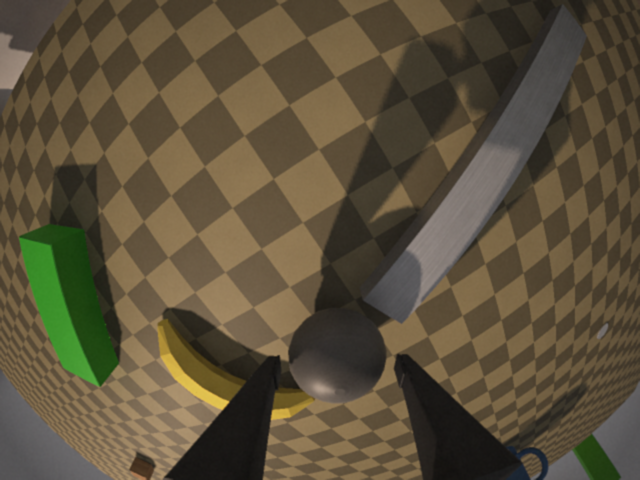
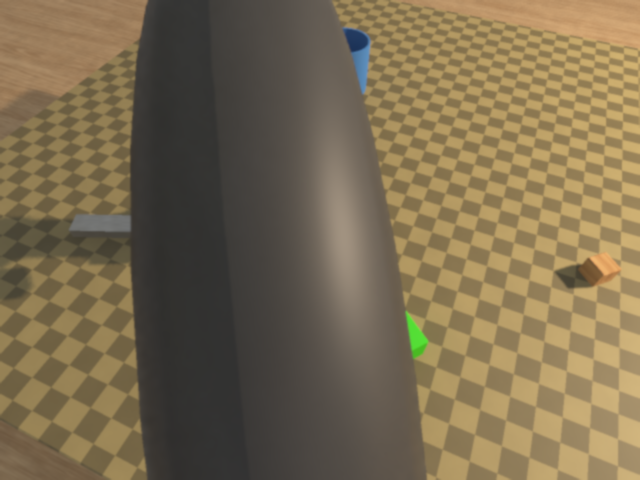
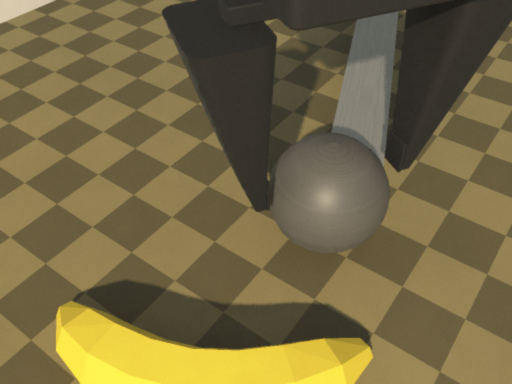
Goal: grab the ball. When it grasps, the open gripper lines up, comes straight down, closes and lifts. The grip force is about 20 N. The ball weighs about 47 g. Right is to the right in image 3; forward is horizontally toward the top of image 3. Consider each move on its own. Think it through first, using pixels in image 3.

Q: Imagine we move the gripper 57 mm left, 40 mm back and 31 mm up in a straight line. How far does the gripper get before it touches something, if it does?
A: Path of the gripper's tip: (330, 182) to (181, 200)
Height above the table: 33 mm to 63 mm
After 7 mm, a finger hits the ball at (383, 168).
Answer: About 7 mm

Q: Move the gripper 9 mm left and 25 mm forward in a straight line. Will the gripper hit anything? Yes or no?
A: Path of the gripper's tip: (330, 182) to (305, 146)
Height above the table: 33 mm to 33 mm
Nothing is in the way.
Answer: No

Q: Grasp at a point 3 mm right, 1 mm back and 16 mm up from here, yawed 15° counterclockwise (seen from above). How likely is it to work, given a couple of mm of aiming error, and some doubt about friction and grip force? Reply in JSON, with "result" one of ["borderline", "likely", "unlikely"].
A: Open fingertips: (283, 187) and (392, 128)
Their height above the table: 49 mm
Way in: clear.
The fingers overlap it by 4 mm from their tips.
They meet a corner or a slope.
That's too steep for friction to hold.
Answer: {"result": "unlikely"}

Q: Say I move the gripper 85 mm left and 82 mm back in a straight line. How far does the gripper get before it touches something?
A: Path of the gripper's tip: (330, 182) to (91, 362)
Height above the table: 33 mm to 33 mm
After 7 mm, a finger hits the ball at (383, 173).
Answer: About 7 mm

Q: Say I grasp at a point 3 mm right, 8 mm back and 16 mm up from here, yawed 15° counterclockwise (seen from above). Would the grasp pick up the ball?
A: Open fingertips: (282, 199) and (394, 137)
Their height above the table: 49 mm
Way in: clear.
The fingers overlap it by 4 mm from their tips.
They meet a corner or a slope.
That's too steep for friction to hold.
Answer: No.
